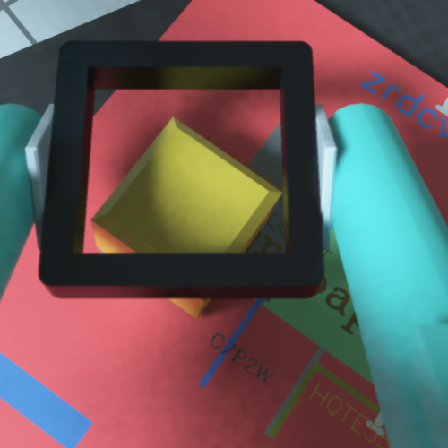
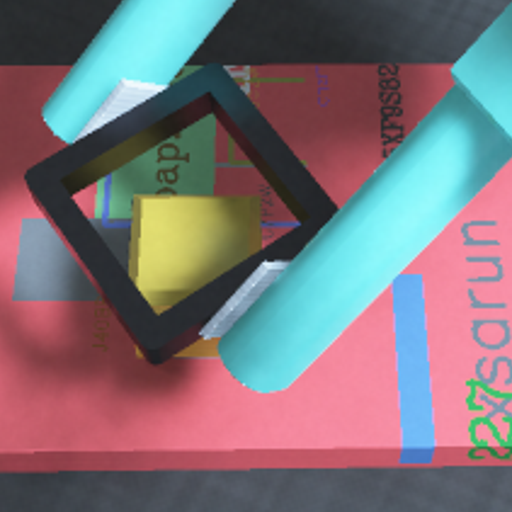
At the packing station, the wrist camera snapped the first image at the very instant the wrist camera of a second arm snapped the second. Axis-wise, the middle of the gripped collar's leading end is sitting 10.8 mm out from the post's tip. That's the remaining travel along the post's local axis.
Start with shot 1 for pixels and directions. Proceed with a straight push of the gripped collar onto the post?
No. Tilt the gripped collar's back end 6.2° right and 3.6° towards the camera, pivoting on its lower end. Twist it 34.8° clockwise, as seen from its back end. Then slide it straight on.
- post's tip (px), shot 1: (189, 202)
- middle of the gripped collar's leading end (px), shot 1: (185, 174)
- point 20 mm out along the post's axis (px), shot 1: (196, 163)
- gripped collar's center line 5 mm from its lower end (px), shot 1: (184, 161)
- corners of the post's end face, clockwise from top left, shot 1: (176, 127), (268, 191), (202, 283), (106, 214)
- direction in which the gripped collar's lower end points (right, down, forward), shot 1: [0.00, 0.39, 0.92]
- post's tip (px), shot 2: (194, 243)
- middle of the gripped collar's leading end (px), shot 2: (187, 217)
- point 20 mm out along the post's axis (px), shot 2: (187, 178)
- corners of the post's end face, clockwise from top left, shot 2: (142, 198), (249, 197), (248, 289), (136, 290)
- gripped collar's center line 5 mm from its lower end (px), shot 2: (185, 204)
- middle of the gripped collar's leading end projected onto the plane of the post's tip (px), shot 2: (191, 251)
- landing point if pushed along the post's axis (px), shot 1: (182, 194)
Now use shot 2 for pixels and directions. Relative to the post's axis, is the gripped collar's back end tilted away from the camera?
no
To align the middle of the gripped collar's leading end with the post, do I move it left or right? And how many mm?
right, 1 mm
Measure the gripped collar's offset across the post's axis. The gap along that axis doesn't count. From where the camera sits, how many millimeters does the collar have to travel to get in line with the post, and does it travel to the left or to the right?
1 mm, to the right
